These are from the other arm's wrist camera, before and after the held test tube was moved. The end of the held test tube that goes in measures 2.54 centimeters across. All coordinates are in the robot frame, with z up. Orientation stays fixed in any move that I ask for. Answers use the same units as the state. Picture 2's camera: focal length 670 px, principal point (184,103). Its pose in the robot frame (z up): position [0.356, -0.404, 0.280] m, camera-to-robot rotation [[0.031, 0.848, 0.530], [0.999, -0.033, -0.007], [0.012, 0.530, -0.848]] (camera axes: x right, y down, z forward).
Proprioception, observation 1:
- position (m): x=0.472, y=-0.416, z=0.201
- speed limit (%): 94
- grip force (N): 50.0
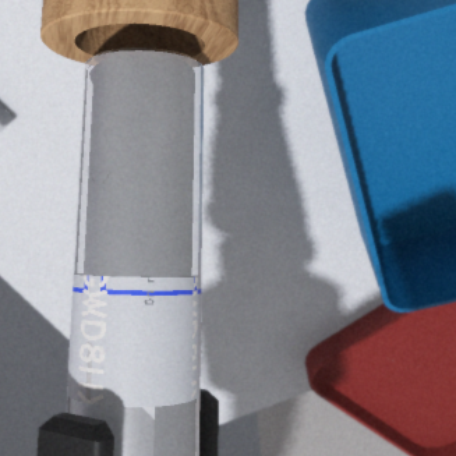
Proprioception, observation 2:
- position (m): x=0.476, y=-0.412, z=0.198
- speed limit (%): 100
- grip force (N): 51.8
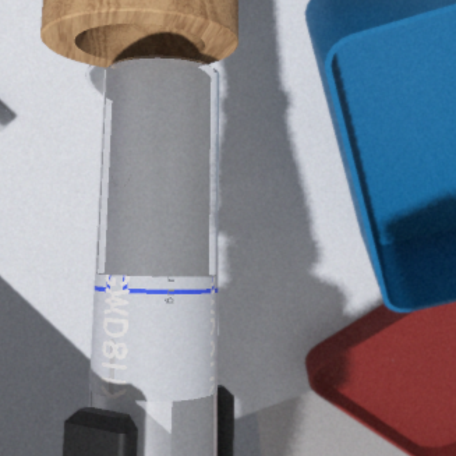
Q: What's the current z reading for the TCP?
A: 0.198 m
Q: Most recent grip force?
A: 51.8 N
